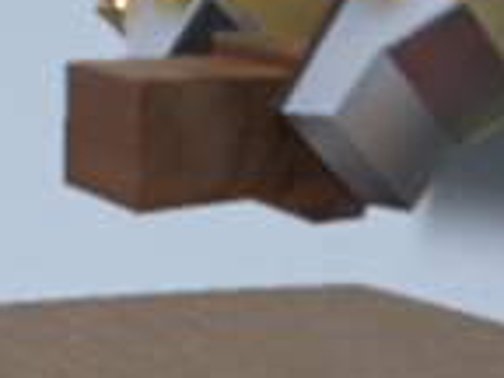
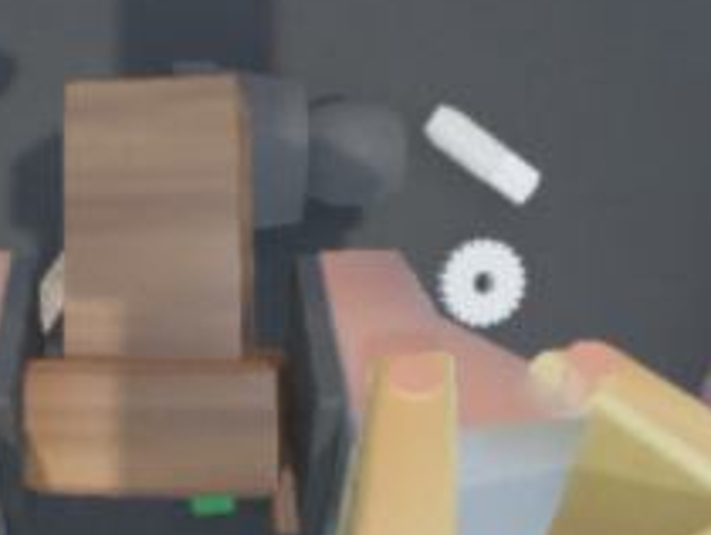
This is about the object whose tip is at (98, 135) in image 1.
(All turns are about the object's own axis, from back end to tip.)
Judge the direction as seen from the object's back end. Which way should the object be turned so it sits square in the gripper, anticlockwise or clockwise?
Clockwise
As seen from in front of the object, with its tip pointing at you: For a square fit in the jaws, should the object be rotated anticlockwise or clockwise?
Anticlockwise
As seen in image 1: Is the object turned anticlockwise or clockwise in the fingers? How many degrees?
8.9° clockwise
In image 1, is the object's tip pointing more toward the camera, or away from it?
Toward
